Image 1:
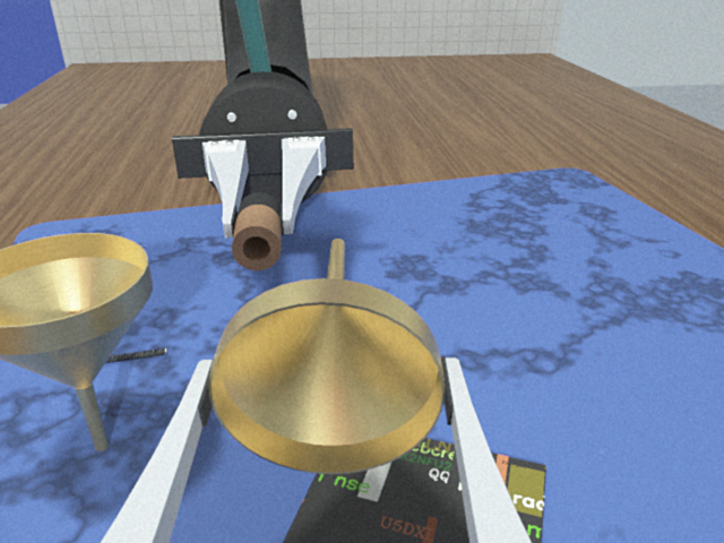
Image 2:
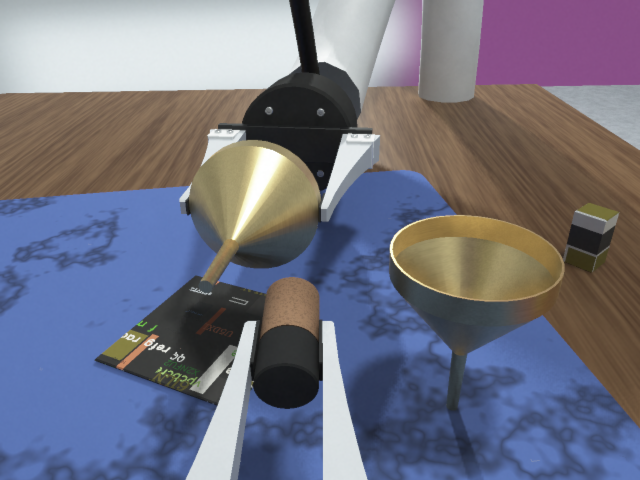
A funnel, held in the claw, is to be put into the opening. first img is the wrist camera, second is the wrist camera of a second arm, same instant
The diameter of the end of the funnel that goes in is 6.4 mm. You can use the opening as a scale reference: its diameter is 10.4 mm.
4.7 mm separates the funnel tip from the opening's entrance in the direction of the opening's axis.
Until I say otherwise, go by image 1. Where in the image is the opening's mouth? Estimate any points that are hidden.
(256, 248)

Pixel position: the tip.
(338, 244)

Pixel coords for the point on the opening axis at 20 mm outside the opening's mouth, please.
(254, 271)

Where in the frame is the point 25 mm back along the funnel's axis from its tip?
(335, 281)

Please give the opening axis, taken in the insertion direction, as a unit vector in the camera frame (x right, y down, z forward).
[-0.12, -0.44, 0.89]

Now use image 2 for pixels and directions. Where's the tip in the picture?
(205, 286)

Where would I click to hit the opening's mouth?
(292, 298)

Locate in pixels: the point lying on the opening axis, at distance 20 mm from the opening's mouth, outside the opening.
(295, 265)

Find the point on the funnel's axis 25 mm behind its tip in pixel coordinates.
(226, 254)

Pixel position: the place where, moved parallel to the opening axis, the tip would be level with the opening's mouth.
(203, 295)

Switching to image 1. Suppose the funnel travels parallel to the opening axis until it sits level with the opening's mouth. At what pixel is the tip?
(337, 239)

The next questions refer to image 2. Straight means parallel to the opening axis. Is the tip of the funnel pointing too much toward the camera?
Yes

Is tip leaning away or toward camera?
toward

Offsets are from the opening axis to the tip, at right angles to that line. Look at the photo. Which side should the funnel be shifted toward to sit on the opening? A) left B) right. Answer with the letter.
B

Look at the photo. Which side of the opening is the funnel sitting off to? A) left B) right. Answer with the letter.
A

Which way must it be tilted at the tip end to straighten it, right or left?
right

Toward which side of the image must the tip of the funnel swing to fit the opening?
Right

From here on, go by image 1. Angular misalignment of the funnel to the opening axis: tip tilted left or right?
right

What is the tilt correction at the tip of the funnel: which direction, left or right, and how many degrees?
Left, 7°
